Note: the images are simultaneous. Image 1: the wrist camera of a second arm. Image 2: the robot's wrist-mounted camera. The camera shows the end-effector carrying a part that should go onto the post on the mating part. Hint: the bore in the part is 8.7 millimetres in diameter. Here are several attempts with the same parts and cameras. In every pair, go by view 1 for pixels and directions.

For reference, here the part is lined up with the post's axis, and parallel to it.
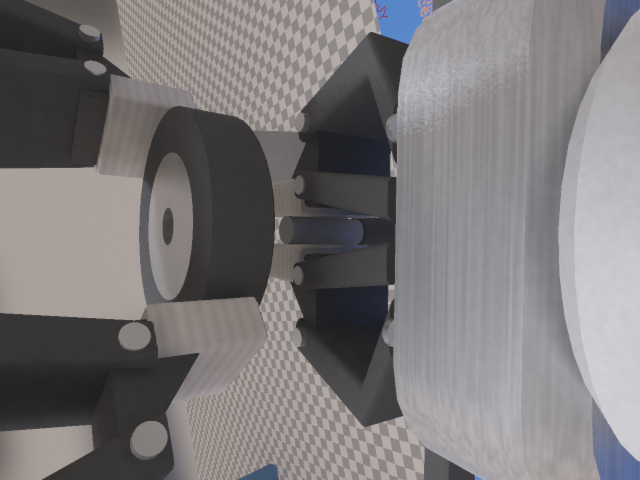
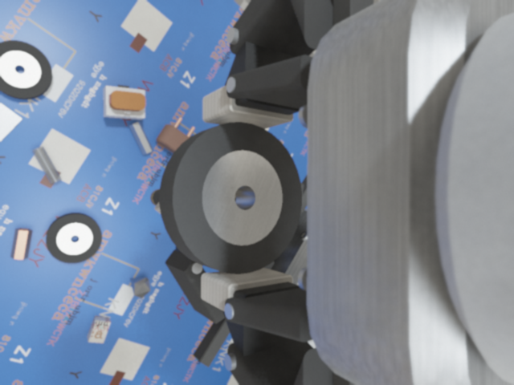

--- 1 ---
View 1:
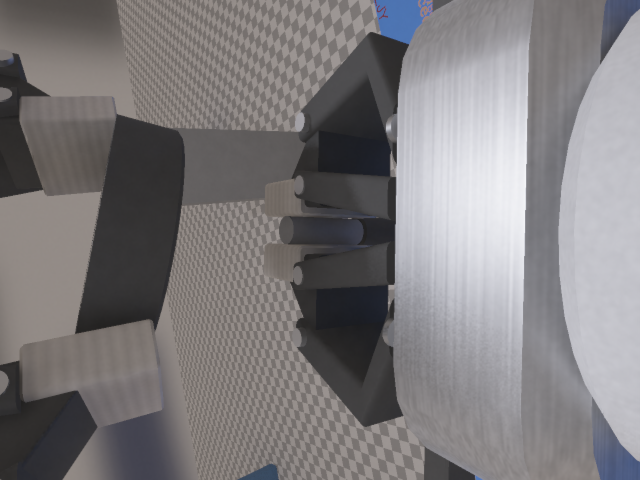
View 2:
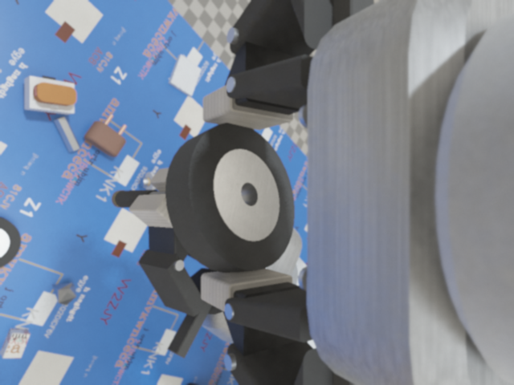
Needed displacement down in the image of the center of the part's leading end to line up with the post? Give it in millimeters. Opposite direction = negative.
-4.2
